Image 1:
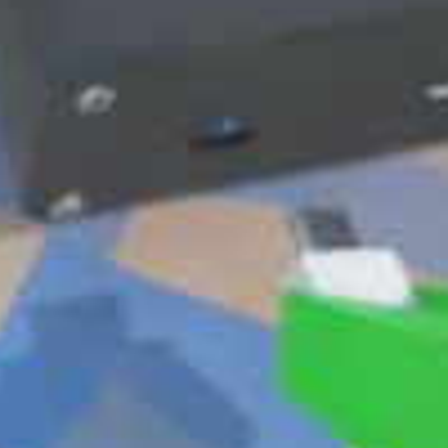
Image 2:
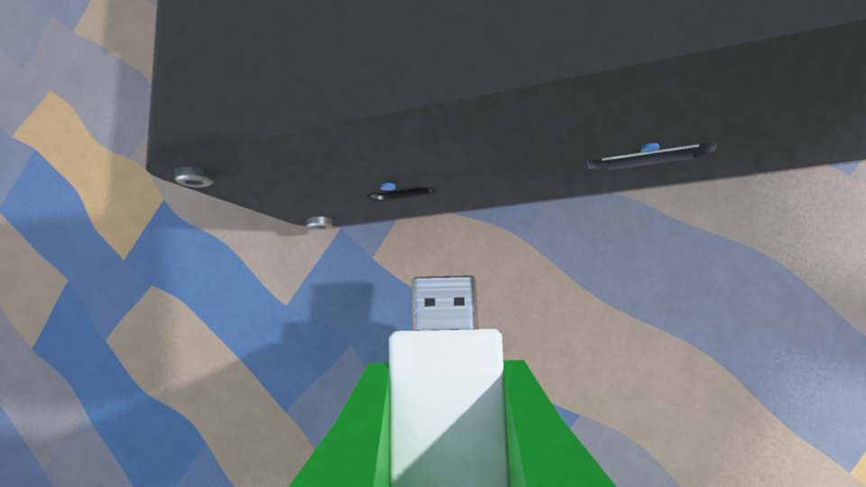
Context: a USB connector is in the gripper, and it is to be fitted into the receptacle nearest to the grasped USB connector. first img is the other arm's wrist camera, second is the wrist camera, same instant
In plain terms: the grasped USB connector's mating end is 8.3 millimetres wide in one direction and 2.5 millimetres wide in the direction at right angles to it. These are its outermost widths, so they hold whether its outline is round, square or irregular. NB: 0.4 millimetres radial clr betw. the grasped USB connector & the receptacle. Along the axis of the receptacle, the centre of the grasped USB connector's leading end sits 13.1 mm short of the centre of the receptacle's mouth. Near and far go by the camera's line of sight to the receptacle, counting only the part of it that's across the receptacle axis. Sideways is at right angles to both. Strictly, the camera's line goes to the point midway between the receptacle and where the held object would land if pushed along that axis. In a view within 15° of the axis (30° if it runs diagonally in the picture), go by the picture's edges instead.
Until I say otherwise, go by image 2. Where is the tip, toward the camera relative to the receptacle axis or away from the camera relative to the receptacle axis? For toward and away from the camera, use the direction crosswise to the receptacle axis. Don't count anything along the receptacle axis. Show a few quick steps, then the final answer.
Image 2: tip at [443, 277], receptacle at [401, 193]
Image 1: tip at [314, 213], receptacle at [218, 142]
Let g be the gap along the axis, d the offset away from image 2's camera, and s the offset to the right in image 2
s ≈ 5.4 mm
In image 2 it looks 10.9 mm out along the axis: 0.96 g + 0.28 d - 0.01 s = 10.9
In image 1 it looks 7.8 mm across the axis (right is positive): -0.64 d + 0.77 s = 7.8
Solving: g = 13.1 mm, d = -5.7 mm
=> Toward
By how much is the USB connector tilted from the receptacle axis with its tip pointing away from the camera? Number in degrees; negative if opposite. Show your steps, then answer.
Tip at [443, 277]
20 mm back along its center line: [448, 443]
If it were straight, that would be at [450, 442]
The difference has a component of 2.5 px toward the camera
At about 1.32 px/mm, that's 2.5 / 1.32 = 1.9 mm
Its rear end leans asin(1.9 / 20) = 5° that way, so its tip points away from the camera
=> 5
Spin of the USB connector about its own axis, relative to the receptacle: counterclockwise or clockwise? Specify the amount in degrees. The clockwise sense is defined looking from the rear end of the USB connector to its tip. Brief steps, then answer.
Across its tip, its midline runs from [411, 278] to [475, 277]
Matched to the receptacle, that would run from [414, 281] to [474, 274]
So it's rolled about 19° clockwise
=> Clockwise, 19°
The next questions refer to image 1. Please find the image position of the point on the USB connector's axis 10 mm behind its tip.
[345, 284]
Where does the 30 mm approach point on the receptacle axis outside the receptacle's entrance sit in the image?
[295, 366]
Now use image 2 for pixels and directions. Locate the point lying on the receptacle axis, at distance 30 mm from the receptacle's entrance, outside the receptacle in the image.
[406, 412]
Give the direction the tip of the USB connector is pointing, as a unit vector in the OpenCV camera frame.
[-0.02, -0.96, 0.29]
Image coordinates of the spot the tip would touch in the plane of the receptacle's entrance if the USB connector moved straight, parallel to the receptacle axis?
[439, 180]
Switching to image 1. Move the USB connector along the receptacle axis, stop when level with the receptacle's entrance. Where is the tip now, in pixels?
[279, 118]
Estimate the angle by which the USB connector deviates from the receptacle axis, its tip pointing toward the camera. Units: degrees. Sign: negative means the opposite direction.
-5
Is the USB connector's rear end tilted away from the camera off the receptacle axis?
No
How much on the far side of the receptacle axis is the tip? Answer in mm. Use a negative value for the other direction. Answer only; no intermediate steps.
-0.9
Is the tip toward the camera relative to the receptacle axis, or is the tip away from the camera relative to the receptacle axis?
Toward
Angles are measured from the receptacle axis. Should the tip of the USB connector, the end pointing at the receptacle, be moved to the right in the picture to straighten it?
Yes
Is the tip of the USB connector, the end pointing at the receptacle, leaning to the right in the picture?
No
